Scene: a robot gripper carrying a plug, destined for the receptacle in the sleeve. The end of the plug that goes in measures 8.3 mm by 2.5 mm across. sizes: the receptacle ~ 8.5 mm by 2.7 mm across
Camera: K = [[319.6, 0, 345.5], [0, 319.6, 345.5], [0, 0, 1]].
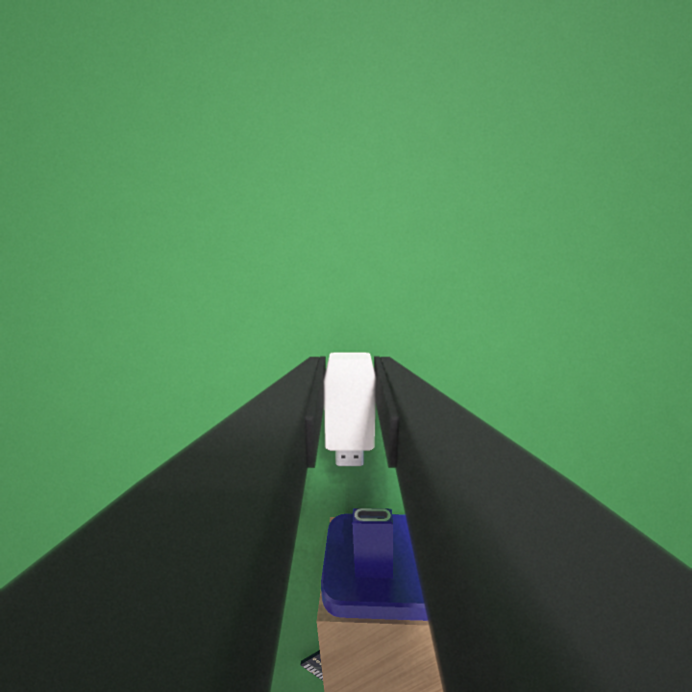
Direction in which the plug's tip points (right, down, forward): [0.00, 0.96, 0.28]
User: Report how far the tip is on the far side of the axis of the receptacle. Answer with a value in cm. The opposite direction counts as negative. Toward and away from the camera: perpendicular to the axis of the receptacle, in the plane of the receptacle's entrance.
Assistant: 0.99
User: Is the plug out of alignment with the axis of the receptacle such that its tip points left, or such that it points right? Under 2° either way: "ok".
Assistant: Left
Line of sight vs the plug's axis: 53°
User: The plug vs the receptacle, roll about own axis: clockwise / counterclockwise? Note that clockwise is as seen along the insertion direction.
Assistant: Counterclockwise
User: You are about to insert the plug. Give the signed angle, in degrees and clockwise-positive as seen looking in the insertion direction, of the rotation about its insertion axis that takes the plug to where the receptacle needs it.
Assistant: +4°
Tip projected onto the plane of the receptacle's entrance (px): [350, 488]
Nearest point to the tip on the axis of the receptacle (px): [371, 487]
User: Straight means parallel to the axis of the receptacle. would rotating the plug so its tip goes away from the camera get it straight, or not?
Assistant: yes
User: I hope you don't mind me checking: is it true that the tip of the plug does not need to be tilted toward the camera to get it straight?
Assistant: Yes
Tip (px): [349, 463]
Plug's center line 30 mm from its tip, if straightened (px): [345, 370]
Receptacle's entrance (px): [372, 514]
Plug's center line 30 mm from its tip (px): [350, 369]
